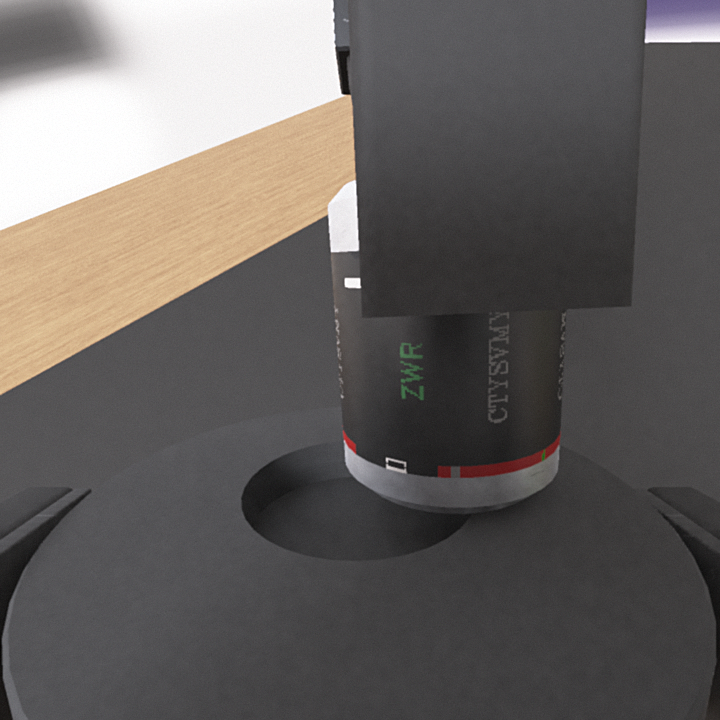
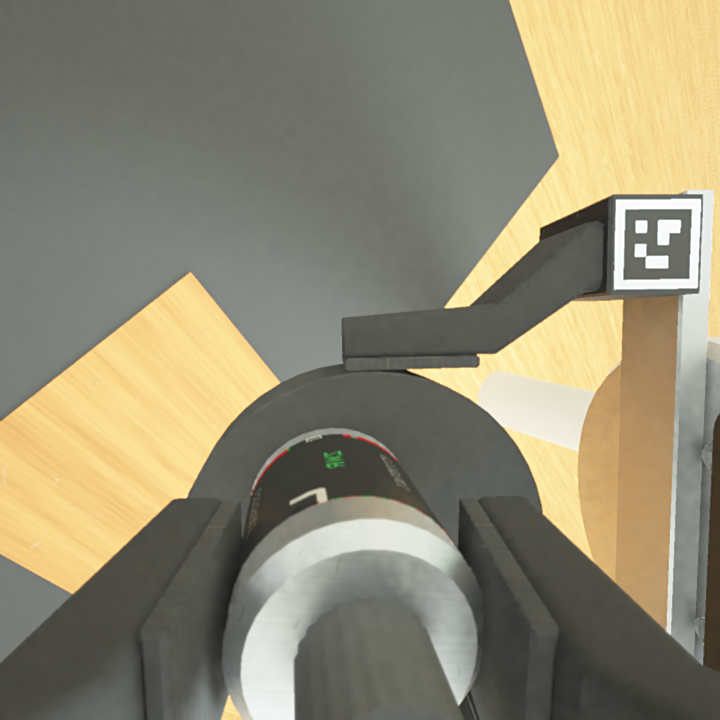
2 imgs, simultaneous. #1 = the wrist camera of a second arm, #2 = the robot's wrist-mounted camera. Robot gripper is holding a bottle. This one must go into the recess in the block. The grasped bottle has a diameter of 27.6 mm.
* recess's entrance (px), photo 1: [358, 485]
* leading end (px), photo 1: [447, 465]
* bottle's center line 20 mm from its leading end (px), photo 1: [445, 319]
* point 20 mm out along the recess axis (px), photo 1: [355, 331]
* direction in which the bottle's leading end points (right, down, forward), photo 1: [0.06, 0.97, 0.23]
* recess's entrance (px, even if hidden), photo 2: [353, 562]
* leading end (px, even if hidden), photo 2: [330, 501]
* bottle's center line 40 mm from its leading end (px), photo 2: [370, 693]
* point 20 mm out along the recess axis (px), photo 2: [372, 638]
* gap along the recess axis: 0.8 mm
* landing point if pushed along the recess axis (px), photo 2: [330, 499]
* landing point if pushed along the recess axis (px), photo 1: [447, 470]
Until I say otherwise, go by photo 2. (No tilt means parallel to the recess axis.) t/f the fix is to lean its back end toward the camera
true
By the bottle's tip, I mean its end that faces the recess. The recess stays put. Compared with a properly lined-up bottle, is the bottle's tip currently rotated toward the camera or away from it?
The tip is rotated 2° toward the camera.
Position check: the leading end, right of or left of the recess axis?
left
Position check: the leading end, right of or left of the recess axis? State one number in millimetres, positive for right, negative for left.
-1.3
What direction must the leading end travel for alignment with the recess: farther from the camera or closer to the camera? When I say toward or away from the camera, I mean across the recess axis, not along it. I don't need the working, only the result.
farther
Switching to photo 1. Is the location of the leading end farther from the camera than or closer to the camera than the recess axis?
farther
